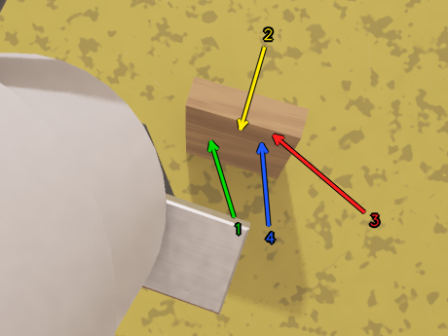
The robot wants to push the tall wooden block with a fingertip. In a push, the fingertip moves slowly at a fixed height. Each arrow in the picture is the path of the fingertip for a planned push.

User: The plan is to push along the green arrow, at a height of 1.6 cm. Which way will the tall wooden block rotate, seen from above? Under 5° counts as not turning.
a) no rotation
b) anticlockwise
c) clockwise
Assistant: c
